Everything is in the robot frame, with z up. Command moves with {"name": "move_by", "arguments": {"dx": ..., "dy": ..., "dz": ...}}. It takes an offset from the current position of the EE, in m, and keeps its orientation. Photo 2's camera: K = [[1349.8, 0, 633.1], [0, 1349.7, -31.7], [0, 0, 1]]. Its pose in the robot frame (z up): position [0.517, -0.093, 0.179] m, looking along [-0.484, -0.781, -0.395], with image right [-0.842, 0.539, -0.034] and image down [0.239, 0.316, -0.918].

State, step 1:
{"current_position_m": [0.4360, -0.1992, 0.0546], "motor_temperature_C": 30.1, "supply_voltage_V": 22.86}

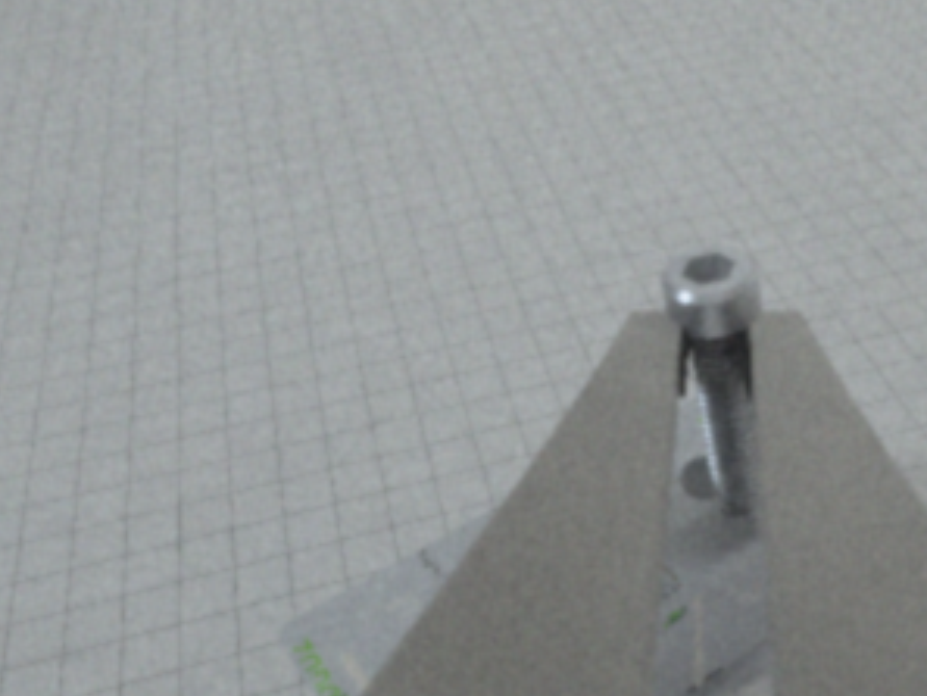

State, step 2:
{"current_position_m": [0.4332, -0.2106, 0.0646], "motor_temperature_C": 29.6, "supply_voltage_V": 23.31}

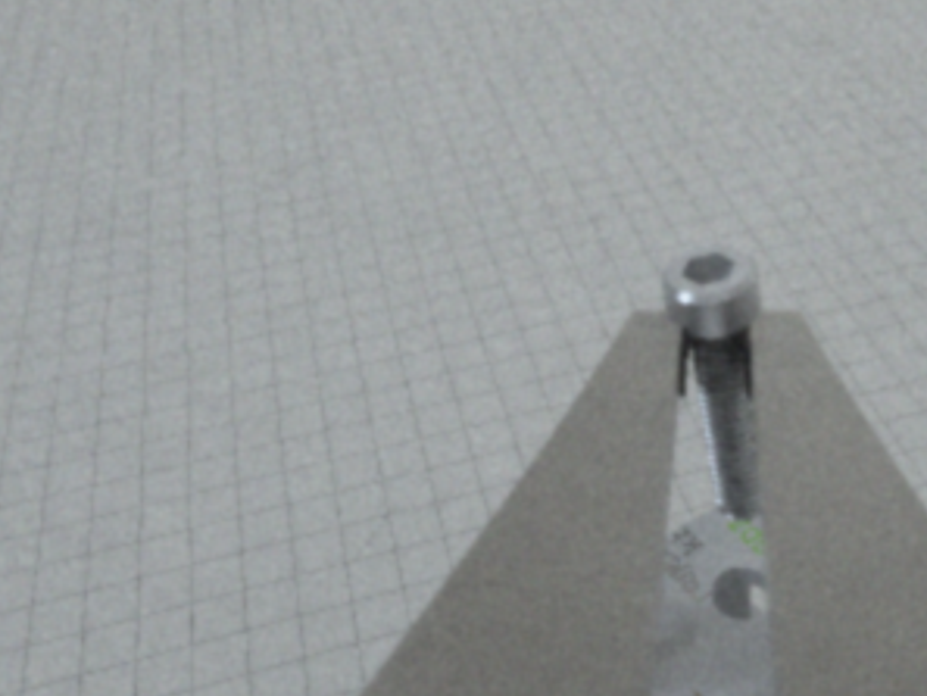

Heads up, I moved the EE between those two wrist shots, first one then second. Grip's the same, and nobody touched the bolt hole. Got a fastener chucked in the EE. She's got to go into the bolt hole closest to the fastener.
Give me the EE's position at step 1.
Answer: [0.4360, -0.1992, 0.0546]
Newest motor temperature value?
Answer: 29.6 C
